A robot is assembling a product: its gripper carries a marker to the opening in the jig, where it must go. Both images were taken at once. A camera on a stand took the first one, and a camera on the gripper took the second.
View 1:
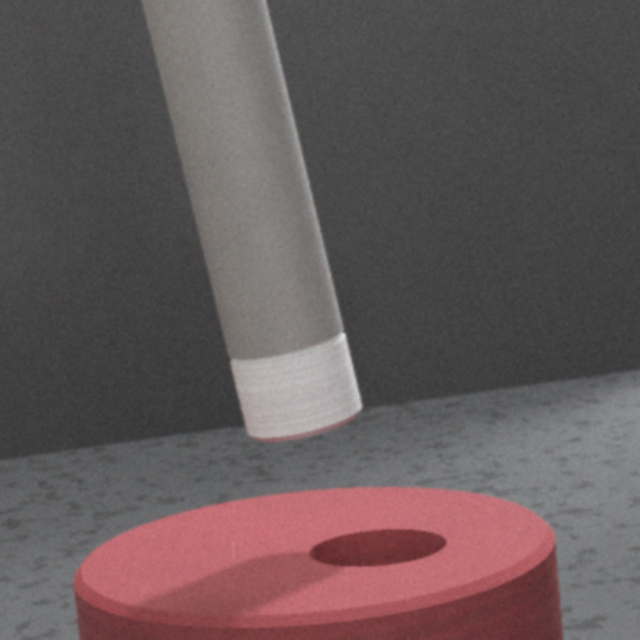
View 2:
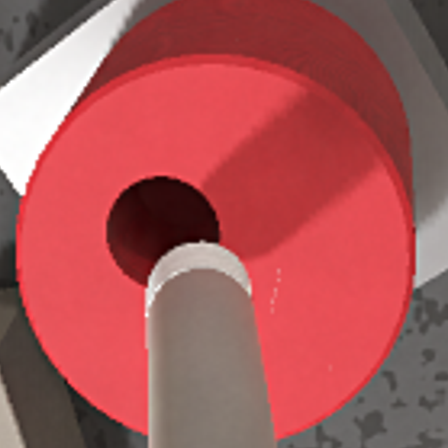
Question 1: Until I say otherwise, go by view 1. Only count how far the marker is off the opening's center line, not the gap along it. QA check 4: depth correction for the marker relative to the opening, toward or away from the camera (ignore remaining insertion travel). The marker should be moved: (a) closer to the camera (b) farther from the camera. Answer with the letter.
a

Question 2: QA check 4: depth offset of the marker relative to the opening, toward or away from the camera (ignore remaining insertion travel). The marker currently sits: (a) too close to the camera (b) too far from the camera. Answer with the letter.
b

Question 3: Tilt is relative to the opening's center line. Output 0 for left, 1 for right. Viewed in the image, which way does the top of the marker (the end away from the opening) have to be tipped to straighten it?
1

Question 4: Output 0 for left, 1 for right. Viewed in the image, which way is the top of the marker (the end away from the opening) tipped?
0

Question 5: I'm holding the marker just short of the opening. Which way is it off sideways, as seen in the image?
Left.

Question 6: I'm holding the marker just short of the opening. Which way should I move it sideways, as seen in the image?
Right.
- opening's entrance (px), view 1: [377, 547]
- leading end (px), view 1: [306, 425]
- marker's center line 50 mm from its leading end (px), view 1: [228, 103]
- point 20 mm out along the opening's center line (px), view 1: [365, 417]
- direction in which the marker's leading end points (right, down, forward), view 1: [0.23, 0.97, 0.12]
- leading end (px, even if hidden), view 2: [198, 291]
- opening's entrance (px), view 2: [162, 234]
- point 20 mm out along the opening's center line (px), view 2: [147, 274]
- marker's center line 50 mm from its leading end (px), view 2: [209, 421]
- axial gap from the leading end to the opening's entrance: 19.4 mm
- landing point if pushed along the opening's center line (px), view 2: [210, 251]
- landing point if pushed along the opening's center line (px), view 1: [318, 550]

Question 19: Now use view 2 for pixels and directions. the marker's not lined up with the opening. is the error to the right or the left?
to the right

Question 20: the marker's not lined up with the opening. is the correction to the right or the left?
to the left
